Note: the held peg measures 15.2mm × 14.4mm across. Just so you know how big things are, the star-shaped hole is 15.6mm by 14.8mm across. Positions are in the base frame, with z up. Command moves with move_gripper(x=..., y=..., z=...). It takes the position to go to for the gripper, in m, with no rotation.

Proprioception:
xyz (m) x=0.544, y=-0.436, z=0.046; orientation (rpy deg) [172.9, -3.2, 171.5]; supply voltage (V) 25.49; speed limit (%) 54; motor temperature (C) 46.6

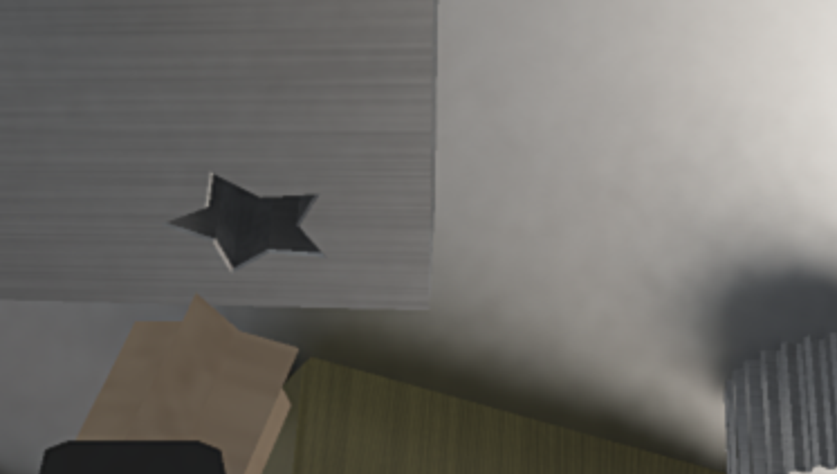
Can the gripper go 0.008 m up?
move_gripper(x=0.544, y=-0.436, z=0.054)
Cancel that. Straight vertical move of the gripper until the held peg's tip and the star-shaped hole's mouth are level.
move_gripper(x=0.544, y=-0.436, z=0.027)
